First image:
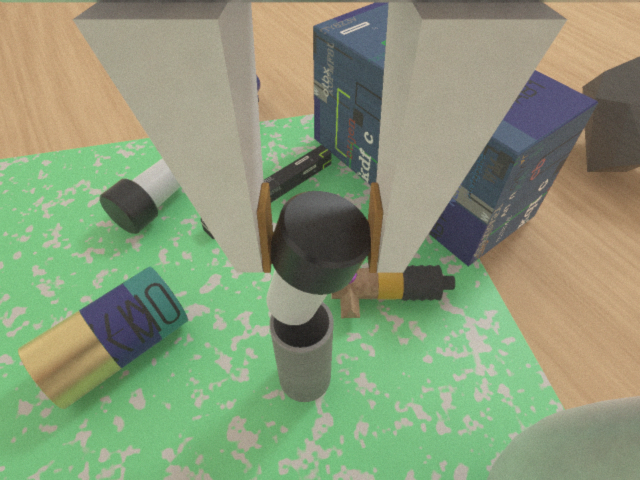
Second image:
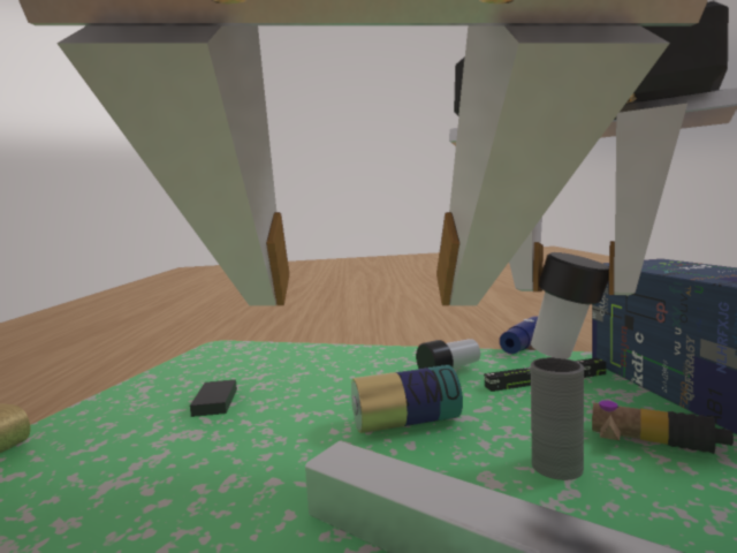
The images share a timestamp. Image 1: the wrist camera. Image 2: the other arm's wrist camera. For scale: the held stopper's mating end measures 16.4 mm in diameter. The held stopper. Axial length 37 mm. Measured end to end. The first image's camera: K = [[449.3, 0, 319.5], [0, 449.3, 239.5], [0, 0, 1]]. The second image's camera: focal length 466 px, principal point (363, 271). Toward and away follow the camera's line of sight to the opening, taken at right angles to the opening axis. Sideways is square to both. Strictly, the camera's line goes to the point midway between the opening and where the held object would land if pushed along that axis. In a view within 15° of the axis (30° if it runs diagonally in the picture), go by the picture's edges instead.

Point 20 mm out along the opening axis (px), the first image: (298, 285)
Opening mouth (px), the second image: (556, 364)
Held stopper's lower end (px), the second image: (550, 349)
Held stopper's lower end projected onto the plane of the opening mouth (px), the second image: (550, 360)
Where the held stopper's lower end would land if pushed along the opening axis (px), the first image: (292, 309)
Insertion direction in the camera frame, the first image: [0.00, 0.62, 0.78]
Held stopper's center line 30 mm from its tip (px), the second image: (573, 278)
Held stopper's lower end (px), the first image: (291, 301)
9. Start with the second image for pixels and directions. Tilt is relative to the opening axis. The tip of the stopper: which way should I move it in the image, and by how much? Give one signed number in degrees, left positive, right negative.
-16°
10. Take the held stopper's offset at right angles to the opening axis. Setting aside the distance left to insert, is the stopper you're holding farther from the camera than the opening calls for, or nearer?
Farther
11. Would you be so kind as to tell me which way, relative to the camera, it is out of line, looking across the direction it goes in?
Away from the camera
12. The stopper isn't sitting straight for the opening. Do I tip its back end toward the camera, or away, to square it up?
Away
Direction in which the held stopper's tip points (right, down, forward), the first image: [-0.28, 0.58, 0.76]
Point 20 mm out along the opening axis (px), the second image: (556, 314)
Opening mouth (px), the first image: (301, 321)
